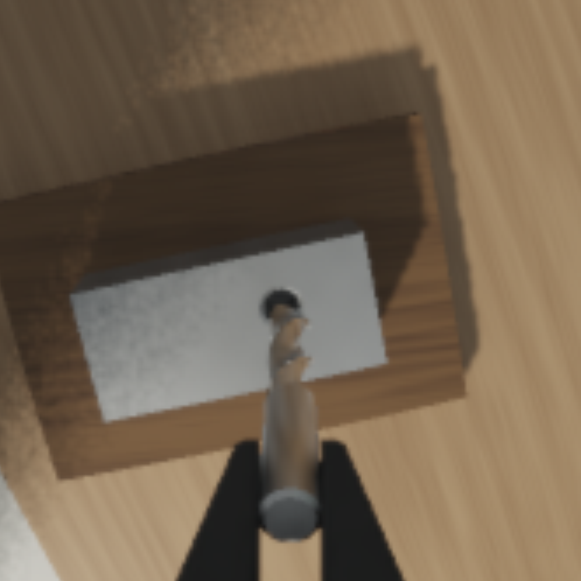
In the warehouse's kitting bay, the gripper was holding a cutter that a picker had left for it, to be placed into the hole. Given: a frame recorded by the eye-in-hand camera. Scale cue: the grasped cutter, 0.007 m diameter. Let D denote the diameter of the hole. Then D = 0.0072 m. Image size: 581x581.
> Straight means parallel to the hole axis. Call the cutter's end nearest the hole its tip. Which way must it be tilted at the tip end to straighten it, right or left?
left
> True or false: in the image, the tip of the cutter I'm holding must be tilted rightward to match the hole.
False
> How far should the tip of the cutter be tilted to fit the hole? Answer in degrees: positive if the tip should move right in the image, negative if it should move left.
-4°
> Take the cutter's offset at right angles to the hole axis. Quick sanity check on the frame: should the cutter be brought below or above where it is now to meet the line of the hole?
Below
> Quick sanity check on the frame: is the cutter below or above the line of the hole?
Above
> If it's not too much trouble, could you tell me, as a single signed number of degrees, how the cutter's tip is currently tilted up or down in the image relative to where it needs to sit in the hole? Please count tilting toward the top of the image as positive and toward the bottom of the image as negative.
+4°
